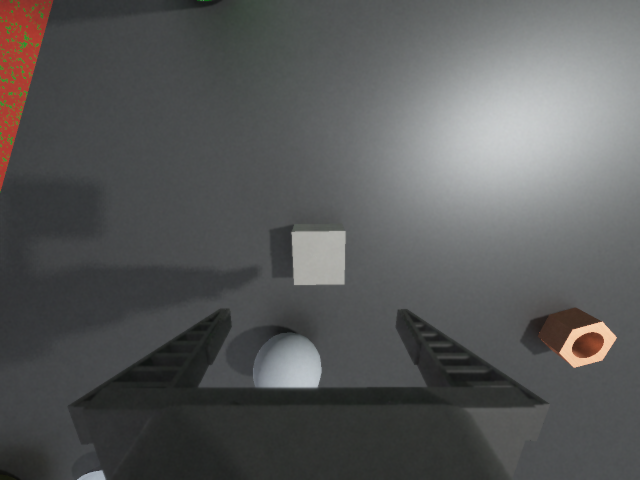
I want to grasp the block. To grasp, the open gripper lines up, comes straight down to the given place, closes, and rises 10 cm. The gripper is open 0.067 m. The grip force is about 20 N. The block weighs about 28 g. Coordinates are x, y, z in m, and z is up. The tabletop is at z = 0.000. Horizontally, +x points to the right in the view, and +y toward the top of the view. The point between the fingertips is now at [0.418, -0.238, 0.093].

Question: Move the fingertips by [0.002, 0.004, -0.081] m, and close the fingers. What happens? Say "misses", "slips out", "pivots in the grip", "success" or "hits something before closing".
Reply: success

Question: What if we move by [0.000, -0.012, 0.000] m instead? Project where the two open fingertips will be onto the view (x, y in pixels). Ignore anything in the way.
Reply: [234, 342] and [393, 342]

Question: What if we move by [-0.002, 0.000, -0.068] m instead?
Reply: [261, 257] and [361, 258]
